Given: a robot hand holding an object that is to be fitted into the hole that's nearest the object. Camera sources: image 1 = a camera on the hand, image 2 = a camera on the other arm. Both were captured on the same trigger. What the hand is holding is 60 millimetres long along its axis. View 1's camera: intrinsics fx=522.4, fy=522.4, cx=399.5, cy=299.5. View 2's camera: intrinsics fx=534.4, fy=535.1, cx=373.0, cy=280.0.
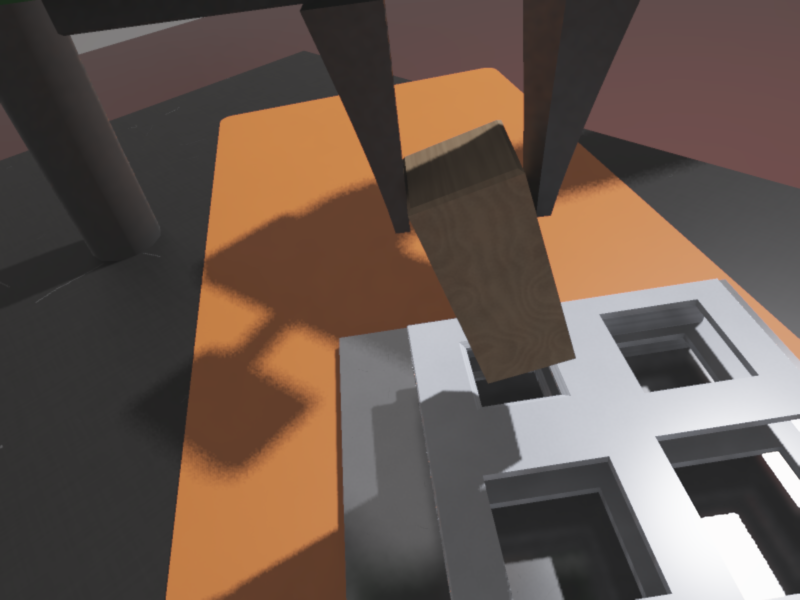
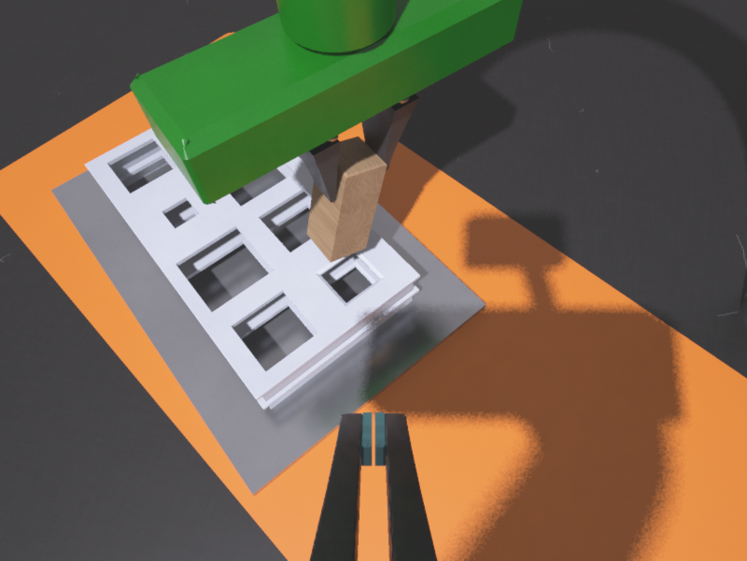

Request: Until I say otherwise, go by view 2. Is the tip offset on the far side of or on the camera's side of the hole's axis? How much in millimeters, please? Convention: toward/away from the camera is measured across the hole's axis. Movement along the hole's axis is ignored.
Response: Far side, 8.8 mm
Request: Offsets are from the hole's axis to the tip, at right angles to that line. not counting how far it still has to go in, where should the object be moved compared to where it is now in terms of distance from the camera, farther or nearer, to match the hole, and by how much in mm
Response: nearer, 8.8 mm
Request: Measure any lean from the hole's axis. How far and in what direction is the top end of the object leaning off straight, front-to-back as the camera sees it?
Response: 8° away from the camera
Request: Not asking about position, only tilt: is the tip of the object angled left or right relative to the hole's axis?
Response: Left
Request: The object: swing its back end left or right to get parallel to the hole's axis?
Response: Left
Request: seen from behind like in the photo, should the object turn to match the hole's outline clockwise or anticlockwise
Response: anticlockwise
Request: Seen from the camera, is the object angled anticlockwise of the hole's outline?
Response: No
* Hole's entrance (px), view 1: (511, 367)
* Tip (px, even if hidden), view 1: (522, 340)
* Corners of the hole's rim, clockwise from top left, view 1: (465, 345), (537, 334), (562, 391), (481, 404)
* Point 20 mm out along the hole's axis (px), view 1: (513, 324)
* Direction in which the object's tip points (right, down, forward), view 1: [0.38, 0.67, 0.64]
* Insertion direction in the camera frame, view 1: [0.11, 0.74, 0.67]
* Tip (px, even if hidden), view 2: (336, 242)
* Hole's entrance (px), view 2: (349, 275)
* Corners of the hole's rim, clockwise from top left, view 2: (319, 273), (353, 249), (380, 277), (346, 302)
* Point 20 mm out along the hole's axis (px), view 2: (347, 257)
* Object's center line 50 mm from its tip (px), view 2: (349, 171)
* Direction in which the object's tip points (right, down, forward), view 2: [-0.18, 0.63, 0.75]
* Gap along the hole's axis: 23.2 mm
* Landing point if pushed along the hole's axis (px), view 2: (339, 264)
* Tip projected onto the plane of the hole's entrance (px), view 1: (518, 391)
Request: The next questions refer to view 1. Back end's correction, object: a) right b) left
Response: a
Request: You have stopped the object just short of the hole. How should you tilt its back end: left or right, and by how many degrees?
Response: Right, 16°
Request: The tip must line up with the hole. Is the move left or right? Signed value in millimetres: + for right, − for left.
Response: -2.8
